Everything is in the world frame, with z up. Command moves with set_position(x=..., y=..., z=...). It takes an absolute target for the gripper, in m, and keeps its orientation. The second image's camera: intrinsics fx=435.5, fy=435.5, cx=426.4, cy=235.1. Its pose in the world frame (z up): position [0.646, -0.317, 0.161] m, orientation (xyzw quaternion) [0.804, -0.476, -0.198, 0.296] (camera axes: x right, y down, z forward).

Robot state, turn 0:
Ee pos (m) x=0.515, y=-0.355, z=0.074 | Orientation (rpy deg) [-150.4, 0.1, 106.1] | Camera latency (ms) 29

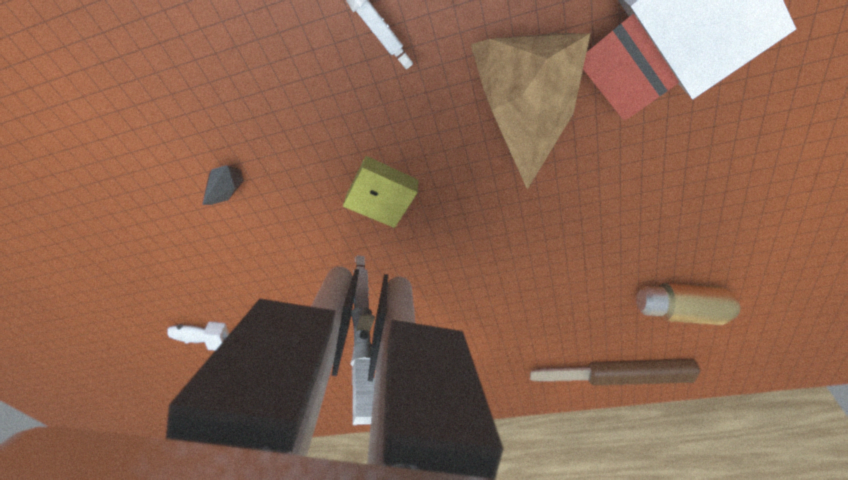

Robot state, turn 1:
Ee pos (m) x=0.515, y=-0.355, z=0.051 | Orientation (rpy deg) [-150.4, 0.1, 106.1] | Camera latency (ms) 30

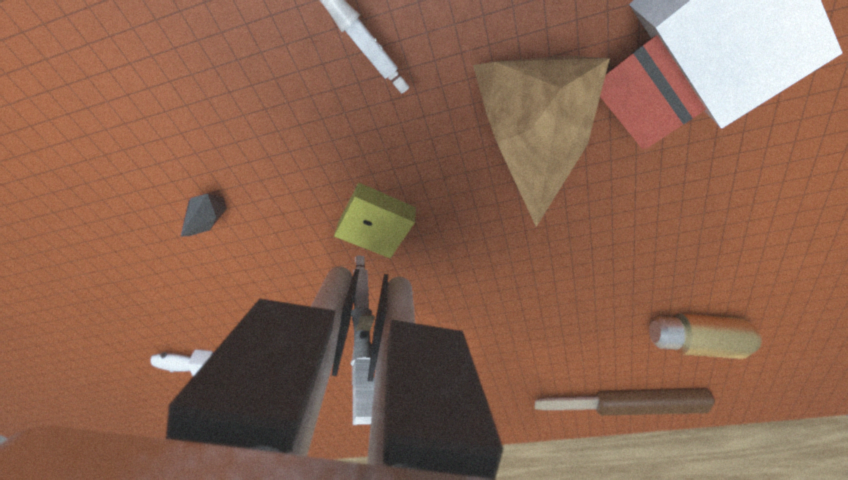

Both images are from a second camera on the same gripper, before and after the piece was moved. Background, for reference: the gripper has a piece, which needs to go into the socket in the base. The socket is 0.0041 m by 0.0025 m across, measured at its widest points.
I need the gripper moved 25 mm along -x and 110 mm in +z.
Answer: set_position(x=0.490, y=-0.355, z=0.161)
